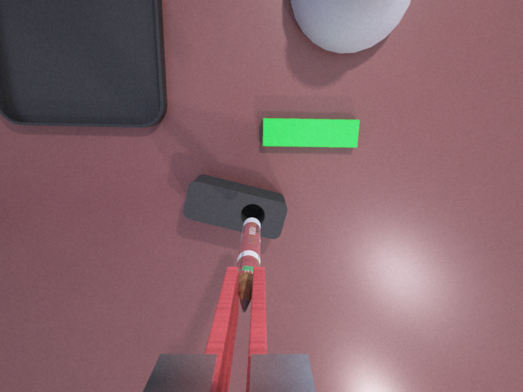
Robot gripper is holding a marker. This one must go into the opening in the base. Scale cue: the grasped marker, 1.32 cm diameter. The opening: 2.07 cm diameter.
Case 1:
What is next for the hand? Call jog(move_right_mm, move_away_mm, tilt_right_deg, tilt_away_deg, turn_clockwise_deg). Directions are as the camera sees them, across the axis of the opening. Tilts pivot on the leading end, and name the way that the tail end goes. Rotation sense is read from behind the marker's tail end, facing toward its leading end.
jog(-0.2, 2.0, 0, 0, 0)

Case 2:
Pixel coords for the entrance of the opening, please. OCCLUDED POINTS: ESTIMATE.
[252, 215]

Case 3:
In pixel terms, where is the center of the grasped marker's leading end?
[251, 225]

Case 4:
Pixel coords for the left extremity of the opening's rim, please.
[240, 214]

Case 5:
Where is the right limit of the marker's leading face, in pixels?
[259, 225]

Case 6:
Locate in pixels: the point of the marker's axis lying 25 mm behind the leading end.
[250, 237]

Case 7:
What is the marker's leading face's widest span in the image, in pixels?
15 px

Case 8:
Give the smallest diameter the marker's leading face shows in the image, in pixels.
14 px

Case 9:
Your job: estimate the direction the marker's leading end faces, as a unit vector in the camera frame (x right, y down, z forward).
[0.00, -0.25, 0.97]

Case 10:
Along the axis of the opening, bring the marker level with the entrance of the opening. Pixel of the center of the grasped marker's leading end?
[252, 213]
